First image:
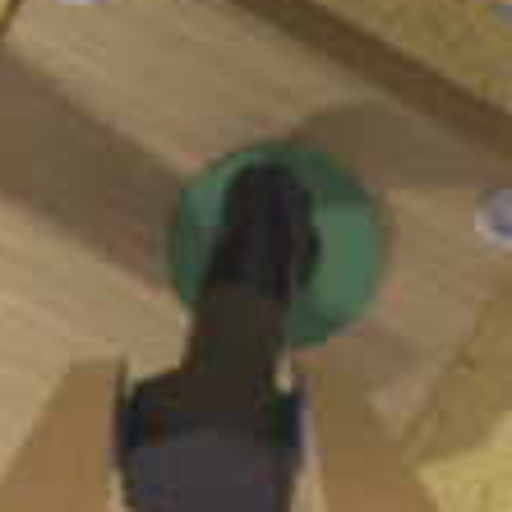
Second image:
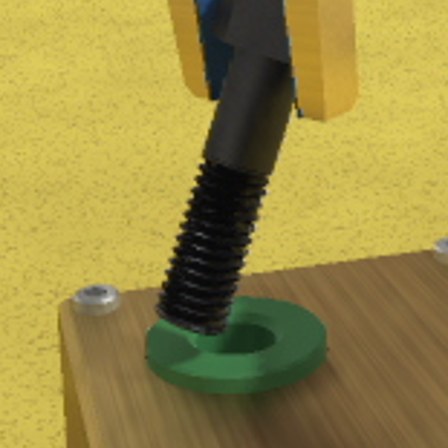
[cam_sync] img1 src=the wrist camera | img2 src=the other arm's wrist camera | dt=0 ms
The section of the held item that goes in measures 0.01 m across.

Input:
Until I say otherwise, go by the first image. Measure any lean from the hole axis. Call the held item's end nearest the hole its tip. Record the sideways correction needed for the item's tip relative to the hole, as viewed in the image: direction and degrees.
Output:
Left, 8°

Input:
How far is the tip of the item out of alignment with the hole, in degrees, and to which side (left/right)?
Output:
8 degrees, right

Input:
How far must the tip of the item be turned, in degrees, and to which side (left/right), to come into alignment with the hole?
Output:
8 degrees, left

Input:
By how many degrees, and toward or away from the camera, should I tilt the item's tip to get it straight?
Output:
20 degrees, away from the camera.

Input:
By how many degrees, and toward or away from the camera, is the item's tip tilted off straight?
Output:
20 degrees, toward the camera.

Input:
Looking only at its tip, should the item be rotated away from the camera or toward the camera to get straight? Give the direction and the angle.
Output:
Away from the camera, 20°

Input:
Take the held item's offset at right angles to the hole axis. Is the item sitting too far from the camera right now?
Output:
No
